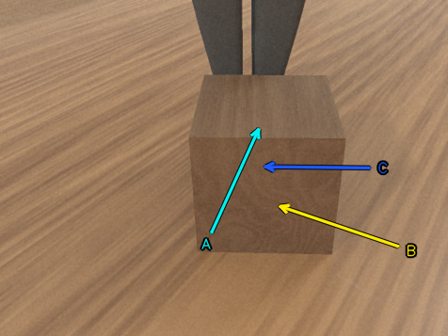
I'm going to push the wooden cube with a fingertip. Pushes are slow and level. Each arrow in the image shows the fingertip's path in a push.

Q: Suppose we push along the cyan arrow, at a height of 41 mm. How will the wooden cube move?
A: It slides along with almost no turn.
